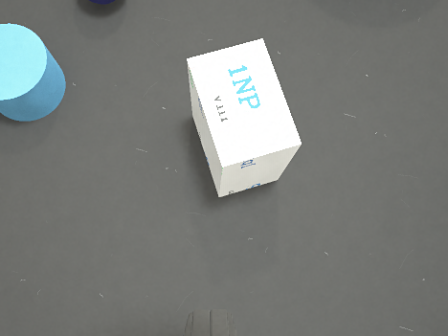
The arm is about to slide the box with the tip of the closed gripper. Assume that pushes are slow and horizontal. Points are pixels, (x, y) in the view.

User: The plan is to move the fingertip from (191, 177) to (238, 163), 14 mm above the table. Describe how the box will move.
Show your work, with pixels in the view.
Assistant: In the view, it goes mostly right.
The center of mass is at (238, 127). Projected to the push's height, it's at (235, 140).
The push's line passes below the center of mass.
Pushing right, below the center of mass, turns it counterclockwise.
Answer: It slides, and turns counterclockwise by about 35° (seen from above).
